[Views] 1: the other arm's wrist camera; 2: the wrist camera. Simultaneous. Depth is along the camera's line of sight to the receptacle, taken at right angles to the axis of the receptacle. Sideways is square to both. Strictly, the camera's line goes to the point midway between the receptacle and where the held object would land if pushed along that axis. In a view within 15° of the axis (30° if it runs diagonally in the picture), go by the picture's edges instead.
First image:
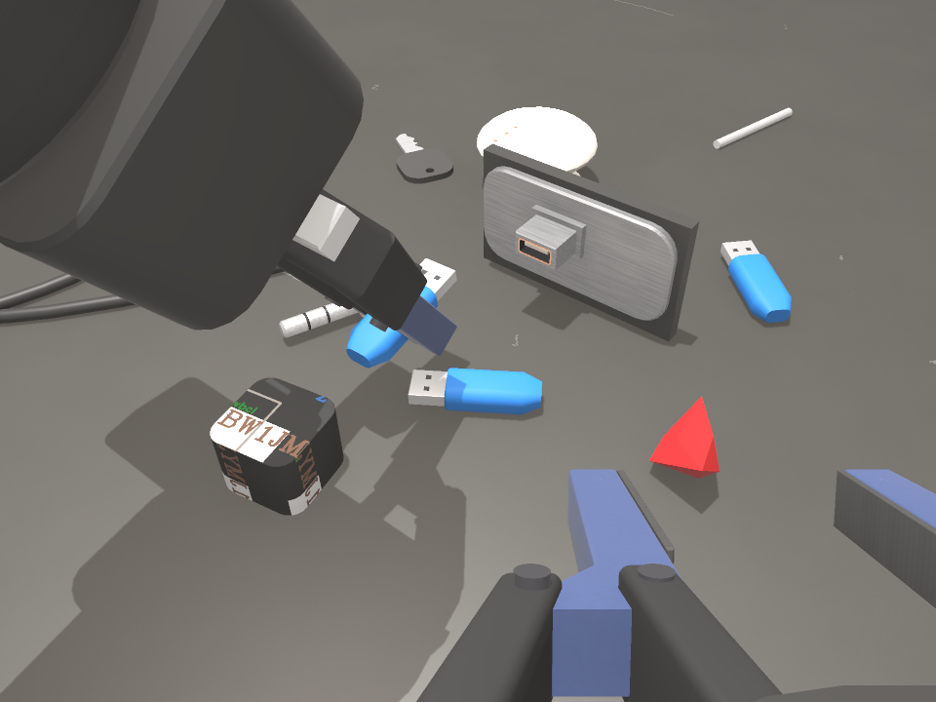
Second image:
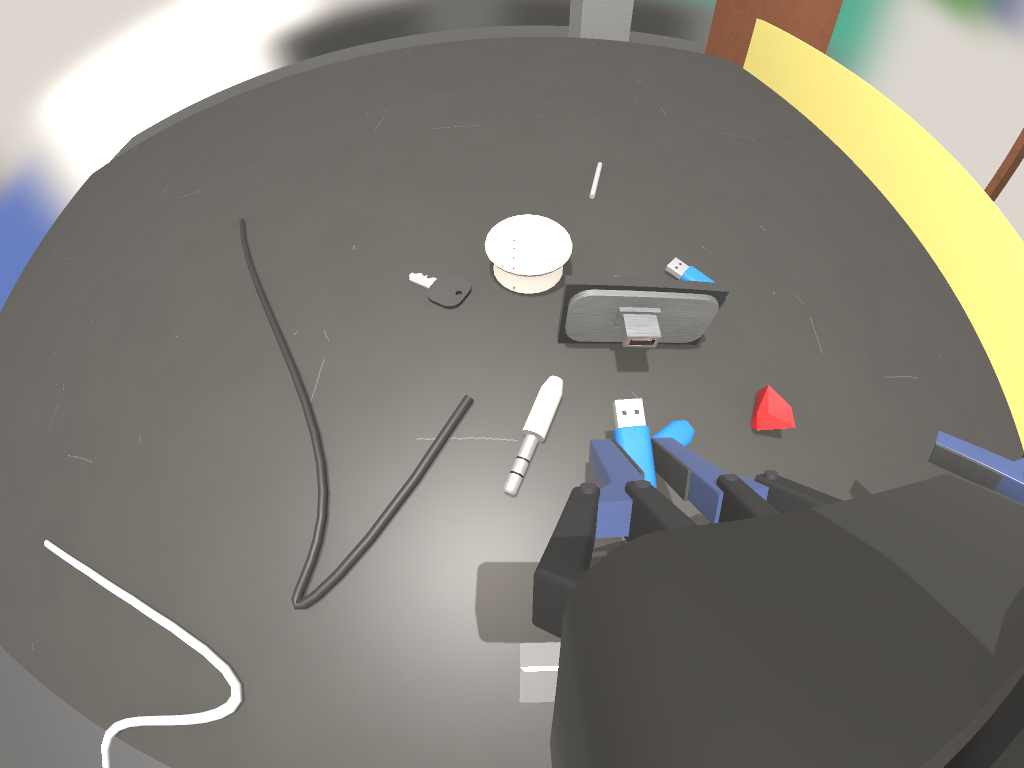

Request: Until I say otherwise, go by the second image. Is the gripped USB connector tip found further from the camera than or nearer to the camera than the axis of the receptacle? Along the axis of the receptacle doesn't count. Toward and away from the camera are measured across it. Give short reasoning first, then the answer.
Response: The second image: leading end at (627, 400), receptacle at (642, 342)
The first image: leading end at (441, 268), receptacle at (534, 251)
Let g be the gap along the axis, d the offset away from the second image's camera, and s the offset to the right in the second image
s ≈ -10.9 mm
In the second image it looks 22.4 mm out along the axis: 0.85 g + 0.53 d + 0.02 s = 22.4
In the first image it looks -15.0 mm across the axis (down is positive): 0.83 d + 0.56 s = -15.0
Solving: g = 33.3 mm, d = -10.7 mm
Final answer: nearer

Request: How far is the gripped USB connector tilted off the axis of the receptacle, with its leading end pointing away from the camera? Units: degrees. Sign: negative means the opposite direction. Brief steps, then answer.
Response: Leading end at (627, 400)
20 mm back along its center line: (633, 447)
If it were straight, that would be at (632, 446)
The difference has a component of 2.4 px further from the camera
At about 0.76 px/mm, that's 2.4 / 0.76 = 3.2 mm
Its rear end leans asin(3.2 / 20) = 9° that way, so its leading end points nearer to the camera
Final answer: -9
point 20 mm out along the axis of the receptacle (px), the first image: (500, 280)
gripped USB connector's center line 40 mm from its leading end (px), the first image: (364, 351)
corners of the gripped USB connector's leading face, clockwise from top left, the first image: (425, 257), (456, 270), (457, 280), (427, 267)
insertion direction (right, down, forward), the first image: [0.62, -0.54, 0.57]
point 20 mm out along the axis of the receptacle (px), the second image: (649, 379)
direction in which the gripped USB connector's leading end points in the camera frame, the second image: [-0.06, -0.94, 0.33]
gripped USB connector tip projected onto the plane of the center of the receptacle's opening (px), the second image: (617, 333)
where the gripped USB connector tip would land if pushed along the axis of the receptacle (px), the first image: (502, 221)

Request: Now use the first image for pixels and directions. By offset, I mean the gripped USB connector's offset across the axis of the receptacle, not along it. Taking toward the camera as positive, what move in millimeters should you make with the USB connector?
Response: 3.5 mm

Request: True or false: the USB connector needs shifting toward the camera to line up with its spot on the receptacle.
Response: True

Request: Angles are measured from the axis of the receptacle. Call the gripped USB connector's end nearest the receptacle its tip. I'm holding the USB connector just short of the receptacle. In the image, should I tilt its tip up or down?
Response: Down

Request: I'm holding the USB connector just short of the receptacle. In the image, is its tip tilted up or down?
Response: Up
